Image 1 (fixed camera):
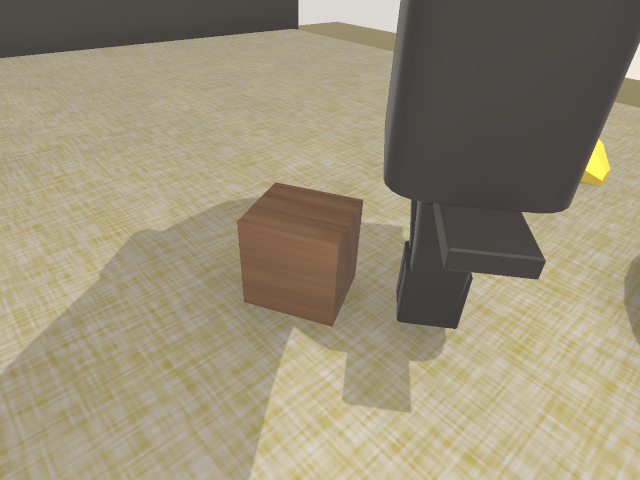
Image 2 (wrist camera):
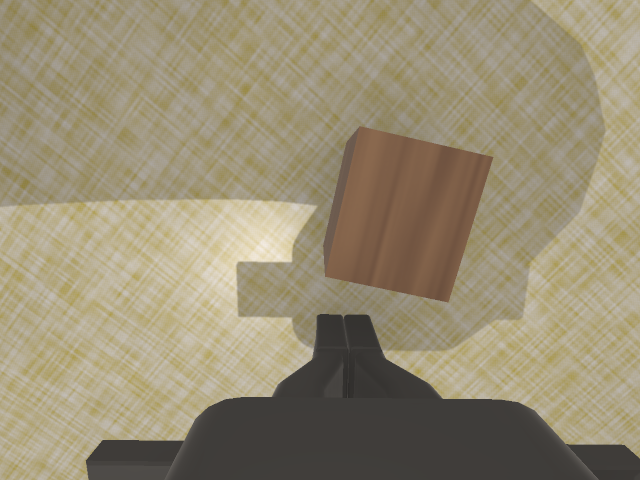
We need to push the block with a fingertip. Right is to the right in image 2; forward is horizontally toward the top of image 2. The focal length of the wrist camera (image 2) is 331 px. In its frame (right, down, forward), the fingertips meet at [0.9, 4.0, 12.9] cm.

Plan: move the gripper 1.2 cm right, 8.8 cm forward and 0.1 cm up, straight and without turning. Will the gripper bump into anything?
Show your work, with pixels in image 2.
Path of the gripper's tip: [342, 341] to [381, 100]
Height above the table: 0.9 cm to 1.0 cm
After 2.2 cm, a finger hits the block at [391, 281].
Answer: Yes

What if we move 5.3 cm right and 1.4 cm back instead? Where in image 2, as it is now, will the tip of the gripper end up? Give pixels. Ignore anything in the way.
[475, 374]

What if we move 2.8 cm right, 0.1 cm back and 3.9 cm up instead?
[455, 414]
